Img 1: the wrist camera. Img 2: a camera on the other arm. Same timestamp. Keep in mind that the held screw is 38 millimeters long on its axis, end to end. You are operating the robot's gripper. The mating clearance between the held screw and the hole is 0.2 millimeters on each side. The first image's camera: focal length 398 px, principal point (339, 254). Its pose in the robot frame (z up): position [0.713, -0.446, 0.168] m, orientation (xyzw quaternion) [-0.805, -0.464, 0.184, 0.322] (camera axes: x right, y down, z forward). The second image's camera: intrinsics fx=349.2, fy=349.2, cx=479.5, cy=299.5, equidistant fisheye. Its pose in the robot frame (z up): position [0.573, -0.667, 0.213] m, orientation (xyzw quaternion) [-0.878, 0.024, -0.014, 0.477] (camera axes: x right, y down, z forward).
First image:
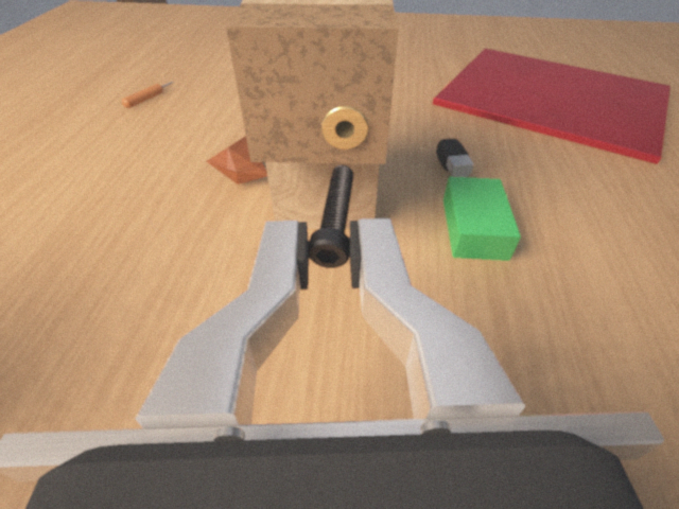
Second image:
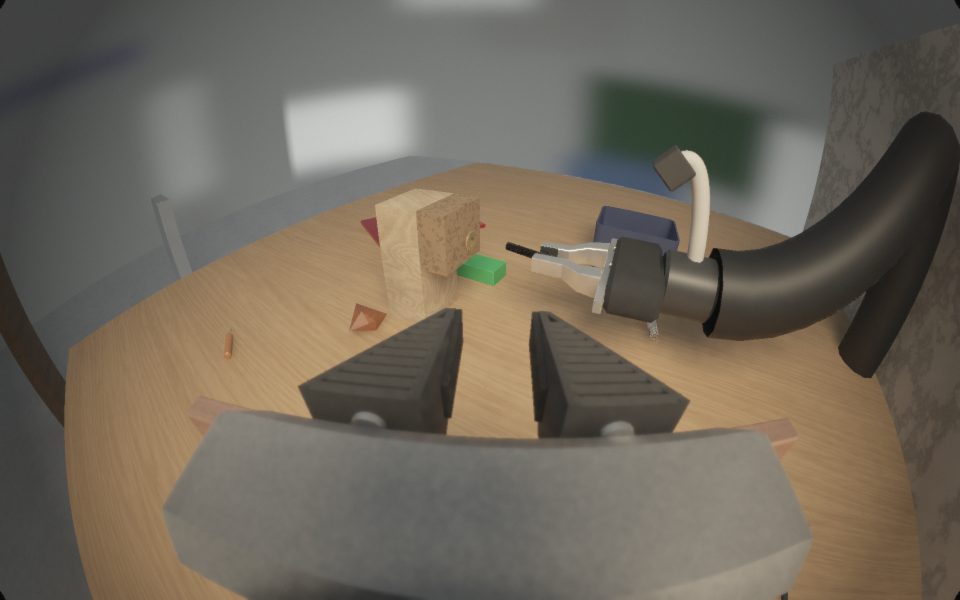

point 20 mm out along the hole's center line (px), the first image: (344, 156)
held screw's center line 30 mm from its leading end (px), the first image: (331, 236)
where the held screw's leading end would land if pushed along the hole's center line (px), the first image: (344, 122)
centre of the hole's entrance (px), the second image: (471, 241)
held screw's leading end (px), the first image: (343, 173)
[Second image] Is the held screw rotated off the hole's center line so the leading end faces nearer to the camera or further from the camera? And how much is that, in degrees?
further, 3.8°
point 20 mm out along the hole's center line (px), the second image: (491, 245)
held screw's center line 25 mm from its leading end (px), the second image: (532, 254)
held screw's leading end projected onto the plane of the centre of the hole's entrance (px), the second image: (471, 238)
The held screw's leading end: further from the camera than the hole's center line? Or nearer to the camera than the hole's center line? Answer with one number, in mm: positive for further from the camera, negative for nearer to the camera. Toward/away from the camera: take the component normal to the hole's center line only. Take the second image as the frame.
-1.6
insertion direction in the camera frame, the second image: [-0.88, -0.26, 0.40]
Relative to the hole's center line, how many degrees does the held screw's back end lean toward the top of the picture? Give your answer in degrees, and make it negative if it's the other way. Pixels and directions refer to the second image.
-5.4
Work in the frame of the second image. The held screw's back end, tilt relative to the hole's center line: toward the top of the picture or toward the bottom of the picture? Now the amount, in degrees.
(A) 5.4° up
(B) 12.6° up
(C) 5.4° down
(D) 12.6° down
C
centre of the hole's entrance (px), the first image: (344, 129)
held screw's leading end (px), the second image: (507, 245)
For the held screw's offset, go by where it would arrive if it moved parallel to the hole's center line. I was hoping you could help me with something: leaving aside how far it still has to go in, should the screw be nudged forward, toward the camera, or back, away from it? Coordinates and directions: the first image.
back
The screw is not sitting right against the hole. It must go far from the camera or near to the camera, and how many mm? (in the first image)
Far from the camera, by 3.2 mm.
